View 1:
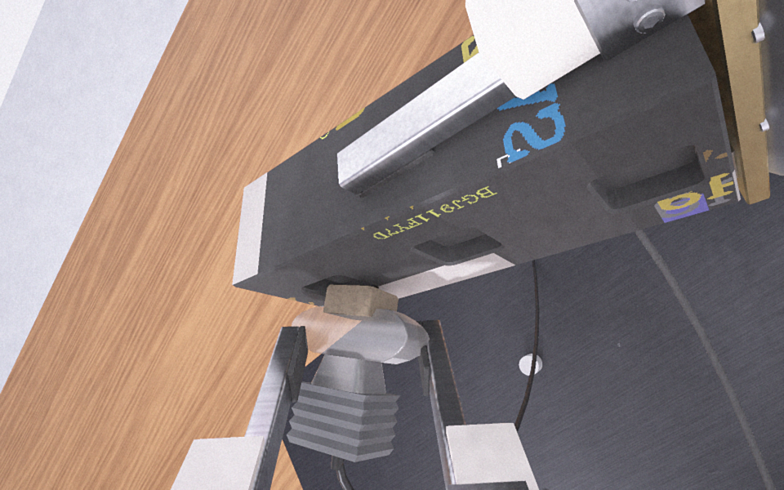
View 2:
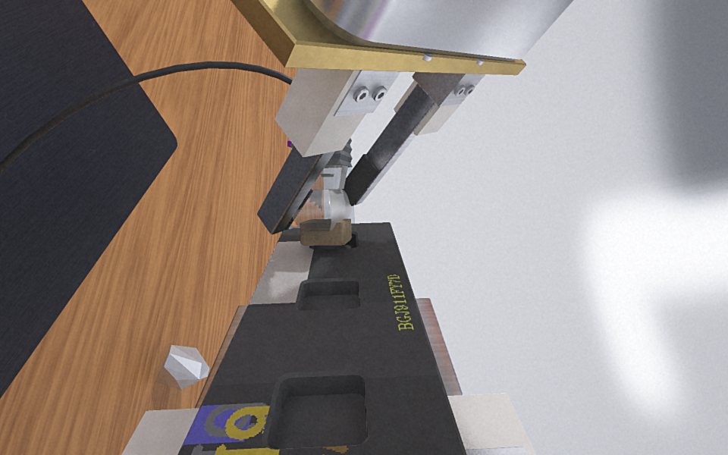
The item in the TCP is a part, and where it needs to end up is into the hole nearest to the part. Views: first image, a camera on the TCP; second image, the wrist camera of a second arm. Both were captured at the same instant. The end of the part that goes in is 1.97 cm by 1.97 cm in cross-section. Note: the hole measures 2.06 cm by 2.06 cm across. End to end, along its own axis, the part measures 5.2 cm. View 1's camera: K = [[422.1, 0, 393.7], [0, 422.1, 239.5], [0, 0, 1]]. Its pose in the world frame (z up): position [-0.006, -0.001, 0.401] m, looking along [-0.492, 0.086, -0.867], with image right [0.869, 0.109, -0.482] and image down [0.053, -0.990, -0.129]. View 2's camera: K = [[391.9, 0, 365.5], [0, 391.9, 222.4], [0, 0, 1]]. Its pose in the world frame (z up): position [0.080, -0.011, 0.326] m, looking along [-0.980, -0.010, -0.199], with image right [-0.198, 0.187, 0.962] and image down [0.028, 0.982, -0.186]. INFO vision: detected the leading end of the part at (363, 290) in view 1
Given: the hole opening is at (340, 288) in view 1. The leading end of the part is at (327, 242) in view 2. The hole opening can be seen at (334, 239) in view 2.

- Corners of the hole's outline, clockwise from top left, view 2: (314, 233), (355, 231), (356, 247), (310, 248)
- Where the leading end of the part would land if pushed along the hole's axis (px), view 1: (363, 284)
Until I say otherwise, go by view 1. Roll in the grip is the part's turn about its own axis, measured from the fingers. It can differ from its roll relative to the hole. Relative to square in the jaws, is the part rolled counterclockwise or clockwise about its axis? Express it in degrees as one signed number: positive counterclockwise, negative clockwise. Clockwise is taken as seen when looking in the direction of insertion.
32.6
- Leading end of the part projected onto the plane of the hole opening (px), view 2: (327, 247)
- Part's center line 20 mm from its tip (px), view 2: (325, 197)
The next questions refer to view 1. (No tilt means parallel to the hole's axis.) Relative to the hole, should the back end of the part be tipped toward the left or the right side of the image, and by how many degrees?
Toward the right side, 9.2 degrees
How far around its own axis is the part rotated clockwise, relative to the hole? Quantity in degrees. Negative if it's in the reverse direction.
9.8
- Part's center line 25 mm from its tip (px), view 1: (352, 362)
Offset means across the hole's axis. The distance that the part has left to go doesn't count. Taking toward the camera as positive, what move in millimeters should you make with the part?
-5 mm
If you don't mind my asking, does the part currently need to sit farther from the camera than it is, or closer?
farther
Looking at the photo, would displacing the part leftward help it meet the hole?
Yes
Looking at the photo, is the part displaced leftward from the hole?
No
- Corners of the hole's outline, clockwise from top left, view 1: (300, 289), (338, 275), (379, 287), (341, 299)
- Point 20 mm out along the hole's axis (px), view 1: (339, 342)
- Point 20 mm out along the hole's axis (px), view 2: (332, 199)
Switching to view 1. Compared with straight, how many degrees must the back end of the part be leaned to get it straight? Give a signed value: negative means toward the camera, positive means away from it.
-9.5°
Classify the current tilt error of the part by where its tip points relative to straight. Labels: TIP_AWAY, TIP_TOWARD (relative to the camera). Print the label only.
TIP_TOWARD
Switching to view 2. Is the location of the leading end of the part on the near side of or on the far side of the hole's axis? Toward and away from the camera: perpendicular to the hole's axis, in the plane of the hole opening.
Near side
